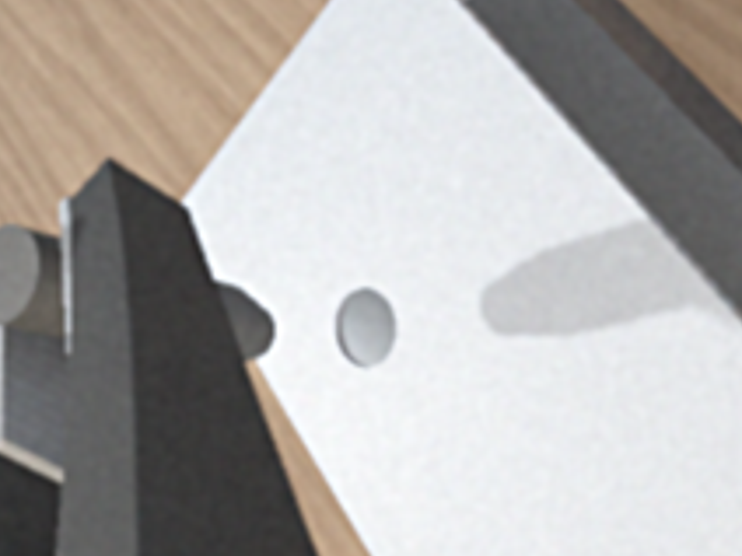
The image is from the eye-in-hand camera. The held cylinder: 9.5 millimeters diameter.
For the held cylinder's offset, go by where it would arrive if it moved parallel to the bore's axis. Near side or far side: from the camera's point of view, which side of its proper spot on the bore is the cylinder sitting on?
Far side
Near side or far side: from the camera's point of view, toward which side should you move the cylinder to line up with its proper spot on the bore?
Near side
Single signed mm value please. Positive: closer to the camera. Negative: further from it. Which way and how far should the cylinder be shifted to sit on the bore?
0.9
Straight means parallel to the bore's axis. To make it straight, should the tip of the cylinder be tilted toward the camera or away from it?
The tip should be tilted 7° toward the camera.
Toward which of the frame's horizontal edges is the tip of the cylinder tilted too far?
Toward the bottom edge
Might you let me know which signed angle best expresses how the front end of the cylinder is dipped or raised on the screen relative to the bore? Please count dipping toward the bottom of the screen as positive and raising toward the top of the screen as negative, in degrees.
+8°
